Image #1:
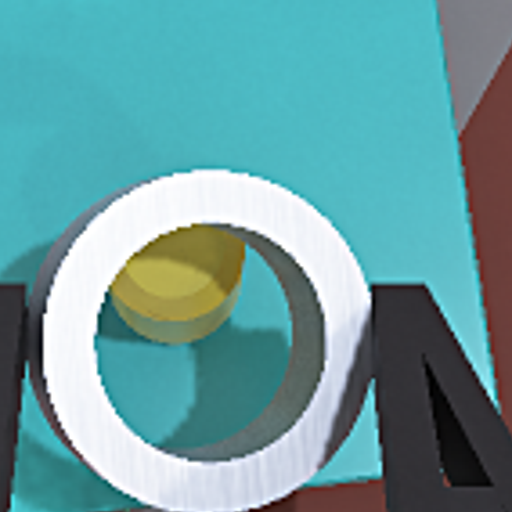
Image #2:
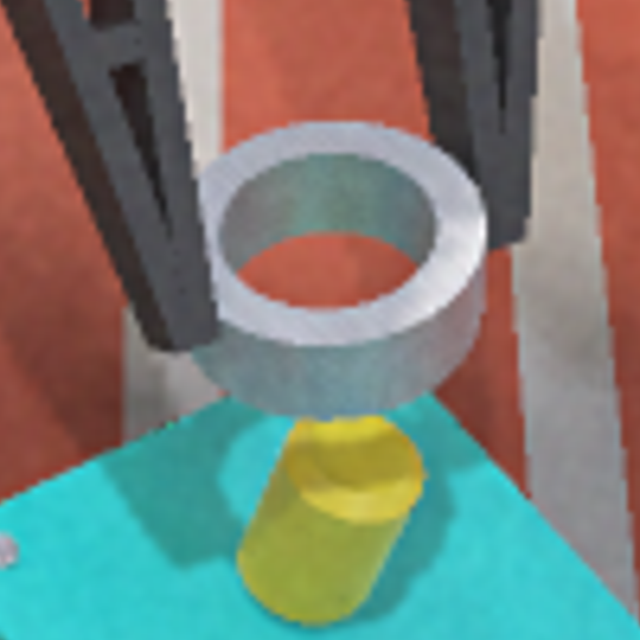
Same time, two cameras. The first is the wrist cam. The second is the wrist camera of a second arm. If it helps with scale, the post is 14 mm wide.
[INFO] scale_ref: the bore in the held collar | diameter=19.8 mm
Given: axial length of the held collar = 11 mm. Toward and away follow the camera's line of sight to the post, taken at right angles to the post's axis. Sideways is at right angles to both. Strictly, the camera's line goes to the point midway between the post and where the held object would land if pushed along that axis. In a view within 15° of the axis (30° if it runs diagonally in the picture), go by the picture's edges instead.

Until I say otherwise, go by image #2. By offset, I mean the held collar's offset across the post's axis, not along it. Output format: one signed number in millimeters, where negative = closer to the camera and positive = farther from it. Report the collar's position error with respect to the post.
5.4
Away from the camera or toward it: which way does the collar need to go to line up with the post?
toward
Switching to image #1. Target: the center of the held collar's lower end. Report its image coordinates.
(183, 335)
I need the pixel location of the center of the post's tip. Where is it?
(172, 245)
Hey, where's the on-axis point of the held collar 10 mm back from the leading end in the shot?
(208, 341)
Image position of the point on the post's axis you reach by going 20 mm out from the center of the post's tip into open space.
(169, 208)
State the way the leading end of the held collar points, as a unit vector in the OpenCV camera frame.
[-0.22, 0.07, 0.97]
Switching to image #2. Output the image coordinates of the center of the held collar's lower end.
(328, 308)
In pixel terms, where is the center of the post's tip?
(359, 452)
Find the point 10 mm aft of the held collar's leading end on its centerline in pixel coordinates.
(327, 238)
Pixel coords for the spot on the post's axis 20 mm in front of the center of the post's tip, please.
(419, 326)
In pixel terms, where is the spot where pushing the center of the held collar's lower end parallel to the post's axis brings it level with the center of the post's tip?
(297, 380)
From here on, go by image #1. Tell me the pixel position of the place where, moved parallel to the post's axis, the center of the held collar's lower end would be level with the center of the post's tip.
(184, 349)
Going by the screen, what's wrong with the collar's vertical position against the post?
It's low
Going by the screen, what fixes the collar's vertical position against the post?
Bring it higher
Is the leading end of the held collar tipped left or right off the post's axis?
left
